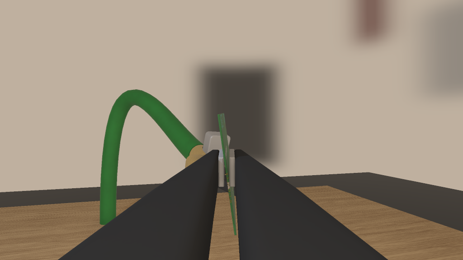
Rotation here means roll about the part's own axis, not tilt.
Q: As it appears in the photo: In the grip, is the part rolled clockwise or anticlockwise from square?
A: Anticlockwise
